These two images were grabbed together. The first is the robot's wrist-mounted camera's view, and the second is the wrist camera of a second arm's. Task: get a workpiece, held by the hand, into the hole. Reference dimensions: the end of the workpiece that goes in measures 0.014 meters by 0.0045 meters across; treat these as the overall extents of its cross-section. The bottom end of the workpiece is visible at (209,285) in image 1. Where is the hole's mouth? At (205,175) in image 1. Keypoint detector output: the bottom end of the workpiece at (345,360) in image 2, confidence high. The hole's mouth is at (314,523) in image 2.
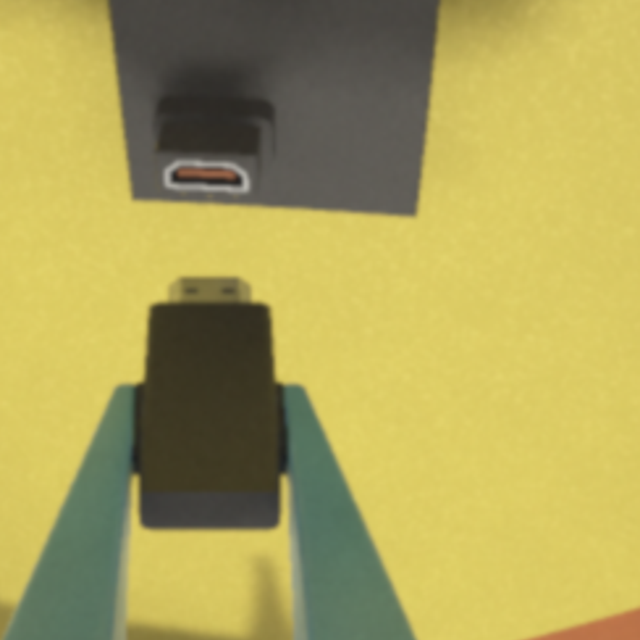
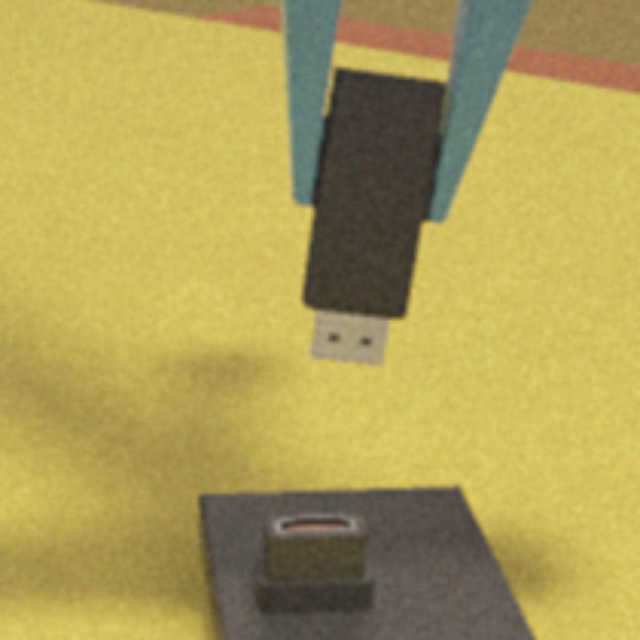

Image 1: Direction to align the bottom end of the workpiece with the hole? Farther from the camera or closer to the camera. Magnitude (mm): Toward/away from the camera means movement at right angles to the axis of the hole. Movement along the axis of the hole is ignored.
Farther, 3.1 mm
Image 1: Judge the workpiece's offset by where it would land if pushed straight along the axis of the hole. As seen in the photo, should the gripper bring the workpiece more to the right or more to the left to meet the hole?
It should bring it more to the left.
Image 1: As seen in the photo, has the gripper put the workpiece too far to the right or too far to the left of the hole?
It has put it too far to the right.
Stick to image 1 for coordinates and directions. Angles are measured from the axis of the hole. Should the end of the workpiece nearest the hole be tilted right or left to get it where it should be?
right
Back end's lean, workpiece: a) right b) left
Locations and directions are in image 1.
a
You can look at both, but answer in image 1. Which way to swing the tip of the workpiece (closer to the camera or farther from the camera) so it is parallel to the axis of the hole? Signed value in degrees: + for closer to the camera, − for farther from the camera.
8
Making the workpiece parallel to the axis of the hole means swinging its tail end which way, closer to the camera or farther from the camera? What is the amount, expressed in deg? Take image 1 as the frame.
Farther, 8°
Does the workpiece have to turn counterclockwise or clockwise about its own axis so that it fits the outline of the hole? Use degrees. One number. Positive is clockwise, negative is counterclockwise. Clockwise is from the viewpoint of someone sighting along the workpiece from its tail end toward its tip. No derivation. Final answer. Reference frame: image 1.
-2
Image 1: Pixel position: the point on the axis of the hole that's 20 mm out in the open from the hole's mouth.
(190,245)
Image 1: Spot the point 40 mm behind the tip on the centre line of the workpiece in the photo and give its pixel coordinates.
(209,459)
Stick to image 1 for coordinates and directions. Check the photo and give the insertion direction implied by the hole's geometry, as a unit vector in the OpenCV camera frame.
[0.13, -0.78, 0.61]
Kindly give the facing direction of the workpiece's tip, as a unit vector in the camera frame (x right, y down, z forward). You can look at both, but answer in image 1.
[0.00, -0.71, 0.71]
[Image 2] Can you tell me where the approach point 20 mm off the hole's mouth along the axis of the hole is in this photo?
(318,427)
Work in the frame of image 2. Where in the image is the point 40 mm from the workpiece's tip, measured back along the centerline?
(381,133)
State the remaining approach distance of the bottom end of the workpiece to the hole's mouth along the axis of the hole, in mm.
32.2 mm
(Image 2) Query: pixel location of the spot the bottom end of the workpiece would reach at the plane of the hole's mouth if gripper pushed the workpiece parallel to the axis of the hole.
(338,518)
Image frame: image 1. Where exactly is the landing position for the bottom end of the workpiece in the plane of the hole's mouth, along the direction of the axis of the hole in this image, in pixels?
(232,168)
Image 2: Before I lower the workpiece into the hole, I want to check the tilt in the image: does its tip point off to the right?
No
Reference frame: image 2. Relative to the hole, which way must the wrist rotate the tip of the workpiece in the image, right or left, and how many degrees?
Right, 7 degrees
